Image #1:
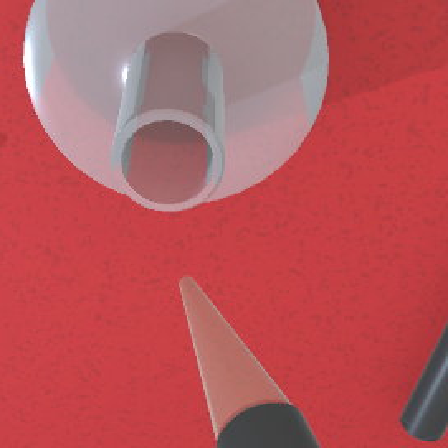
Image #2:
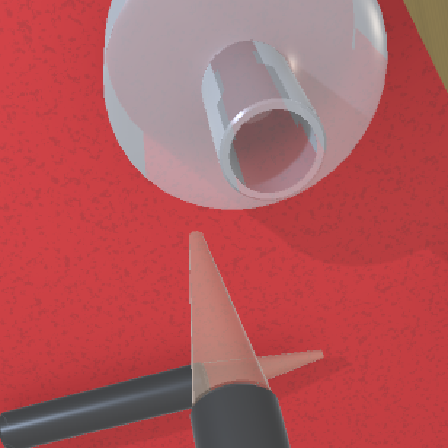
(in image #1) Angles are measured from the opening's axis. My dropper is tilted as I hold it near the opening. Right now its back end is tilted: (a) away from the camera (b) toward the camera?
a

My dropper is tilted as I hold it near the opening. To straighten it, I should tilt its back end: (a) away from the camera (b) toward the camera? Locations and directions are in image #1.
b

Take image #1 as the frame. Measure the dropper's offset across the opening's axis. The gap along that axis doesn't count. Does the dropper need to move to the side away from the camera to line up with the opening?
No

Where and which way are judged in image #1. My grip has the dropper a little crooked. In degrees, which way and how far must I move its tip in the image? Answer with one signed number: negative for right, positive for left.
-18°

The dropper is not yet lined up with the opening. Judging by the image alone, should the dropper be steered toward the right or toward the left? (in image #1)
Toward the left

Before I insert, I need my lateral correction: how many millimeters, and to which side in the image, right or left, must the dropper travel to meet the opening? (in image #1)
4 mm, left
